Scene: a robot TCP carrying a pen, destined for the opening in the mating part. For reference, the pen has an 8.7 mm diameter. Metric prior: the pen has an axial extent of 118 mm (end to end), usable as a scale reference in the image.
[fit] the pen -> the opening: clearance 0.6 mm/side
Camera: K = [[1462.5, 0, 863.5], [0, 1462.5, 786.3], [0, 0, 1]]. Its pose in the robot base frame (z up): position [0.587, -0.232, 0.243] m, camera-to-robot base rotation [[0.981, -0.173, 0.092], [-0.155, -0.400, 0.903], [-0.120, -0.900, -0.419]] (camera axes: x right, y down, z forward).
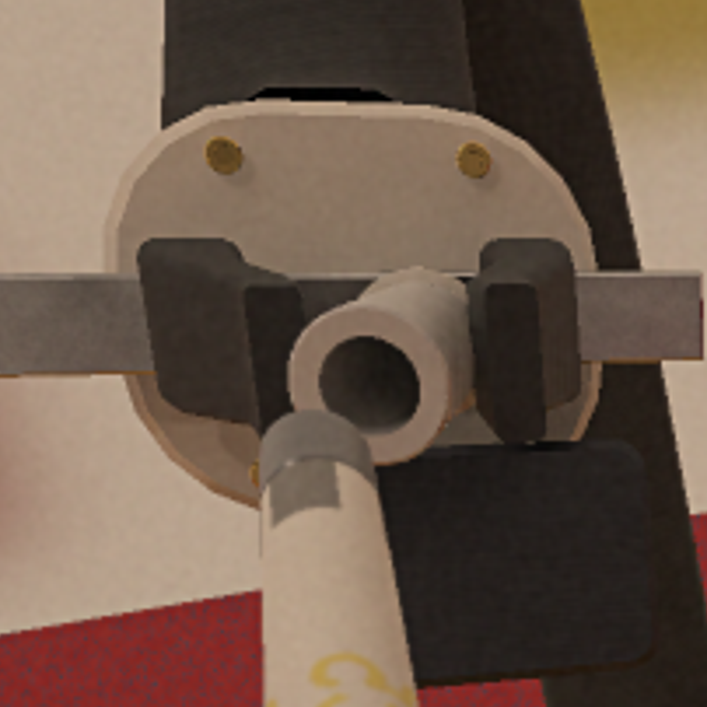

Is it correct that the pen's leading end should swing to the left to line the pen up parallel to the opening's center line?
No

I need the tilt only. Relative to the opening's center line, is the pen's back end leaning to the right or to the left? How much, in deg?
Right, 10°

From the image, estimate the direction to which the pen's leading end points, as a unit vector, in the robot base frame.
[-0.16, 0.97, 0.20]

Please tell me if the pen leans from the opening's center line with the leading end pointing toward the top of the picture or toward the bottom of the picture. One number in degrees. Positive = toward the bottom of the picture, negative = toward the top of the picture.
-12

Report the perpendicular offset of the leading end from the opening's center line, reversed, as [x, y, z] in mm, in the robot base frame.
[0.4, 0.1, 2.1]

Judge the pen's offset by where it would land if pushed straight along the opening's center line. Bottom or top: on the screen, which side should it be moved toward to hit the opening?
top

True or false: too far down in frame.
True

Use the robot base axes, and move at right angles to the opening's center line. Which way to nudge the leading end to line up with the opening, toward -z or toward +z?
+z

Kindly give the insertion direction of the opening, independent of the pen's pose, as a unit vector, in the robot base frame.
[-0.01, 1.00, -0.04]
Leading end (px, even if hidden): [316, 456]
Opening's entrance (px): [370, 386]
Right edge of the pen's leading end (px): [358, 452]
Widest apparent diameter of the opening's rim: 106 px
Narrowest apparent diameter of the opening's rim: 95 px
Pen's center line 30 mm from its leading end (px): [333, 622]
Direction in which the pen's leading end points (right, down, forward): [-0.33, -0.54, 0.77]

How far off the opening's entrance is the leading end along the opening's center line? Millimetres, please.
Unclear from nearly end-on: probably 27 to 44 mm. A look from the side would help.
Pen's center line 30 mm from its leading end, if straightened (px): [228, 532]
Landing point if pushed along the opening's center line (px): [371, 409]
